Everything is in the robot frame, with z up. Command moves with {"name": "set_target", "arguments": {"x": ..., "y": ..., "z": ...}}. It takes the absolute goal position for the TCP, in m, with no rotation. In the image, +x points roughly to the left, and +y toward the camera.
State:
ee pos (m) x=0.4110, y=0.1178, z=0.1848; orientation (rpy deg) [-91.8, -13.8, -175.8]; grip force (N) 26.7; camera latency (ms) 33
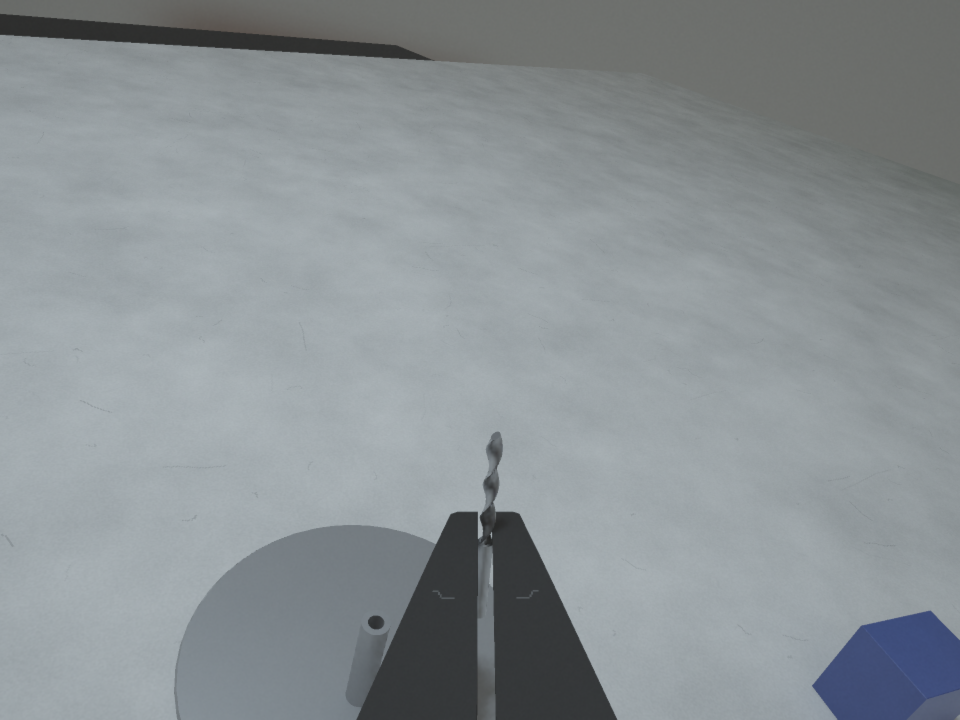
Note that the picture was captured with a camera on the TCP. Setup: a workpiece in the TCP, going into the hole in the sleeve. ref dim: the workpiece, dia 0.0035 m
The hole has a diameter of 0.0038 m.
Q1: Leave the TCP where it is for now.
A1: {"name": "set_target", "arguments": {"x": 0.4110, "y": 0.1178, "z": 0.1848}}
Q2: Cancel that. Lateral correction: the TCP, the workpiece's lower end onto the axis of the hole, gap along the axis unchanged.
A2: {"name": "set_target", "arguments": {"x": 0.4338, "y": 0.1232, "z": 0.1848}}
